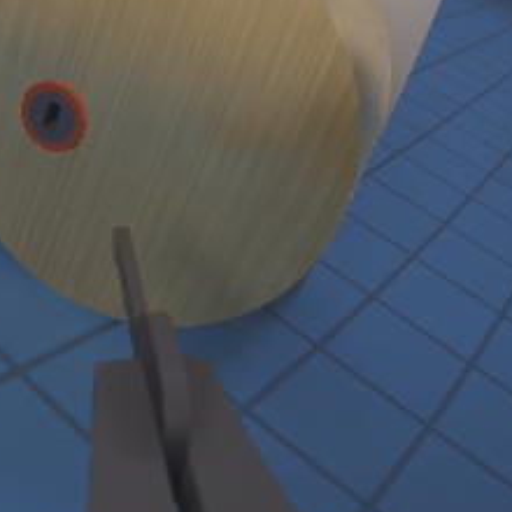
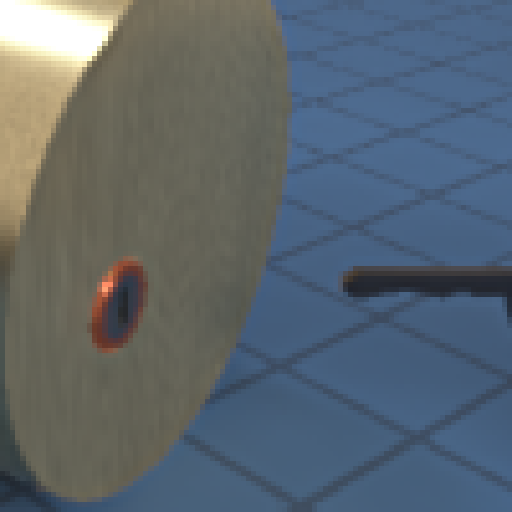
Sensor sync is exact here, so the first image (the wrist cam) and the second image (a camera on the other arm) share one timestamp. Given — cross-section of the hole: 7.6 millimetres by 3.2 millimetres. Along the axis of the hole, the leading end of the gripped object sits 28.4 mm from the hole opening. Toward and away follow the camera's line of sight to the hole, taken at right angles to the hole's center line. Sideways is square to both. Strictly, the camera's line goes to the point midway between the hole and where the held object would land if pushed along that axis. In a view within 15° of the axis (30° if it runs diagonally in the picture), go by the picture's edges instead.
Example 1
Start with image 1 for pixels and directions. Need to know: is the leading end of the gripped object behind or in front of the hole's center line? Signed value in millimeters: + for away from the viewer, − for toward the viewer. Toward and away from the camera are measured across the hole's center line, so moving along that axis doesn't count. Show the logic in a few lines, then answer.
Image 1: tip at (119, 232), hole at (51, 117)
Image 2: tip at (341, 282), hole at (123, 307)
Let g be the gap along the axis, d the offset away from image 1's camera, and s the offset downward in image 1
s ≈ 28.3 mm
In image 1 it looks -0.2 mm out along the axis: 0.57 g + 0.81 d - 0.11 s = -0.2
In image 2 it looks 37.8 mm out along the axis: 0.9 g + 0.01 d + 0.44 s = 37.8
Solving: g = 28.3 mm, d = -16.4 mm
=> -16.4
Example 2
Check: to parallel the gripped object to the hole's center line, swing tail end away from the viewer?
yes
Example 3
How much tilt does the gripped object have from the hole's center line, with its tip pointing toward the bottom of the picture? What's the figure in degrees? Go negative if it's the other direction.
-28
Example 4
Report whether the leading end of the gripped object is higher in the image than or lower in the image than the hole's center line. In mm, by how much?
lower, 28.3 mm
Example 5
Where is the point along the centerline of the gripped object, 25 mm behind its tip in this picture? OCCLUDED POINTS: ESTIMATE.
(137, 318)
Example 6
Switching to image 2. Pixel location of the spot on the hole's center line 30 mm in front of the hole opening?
(272, 357)
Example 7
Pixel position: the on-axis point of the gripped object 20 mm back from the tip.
(445, 283)
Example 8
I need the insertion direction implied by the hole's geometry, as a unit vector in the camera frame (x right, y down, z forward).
[-0.84, -0.26, 0.47]
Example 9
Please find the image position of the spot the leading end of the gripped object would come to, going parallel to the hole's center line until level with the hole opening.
(209, 243)
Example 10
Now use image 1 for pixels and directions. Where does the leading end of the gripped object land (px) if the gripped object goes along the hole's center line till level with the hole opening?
(174, 180)
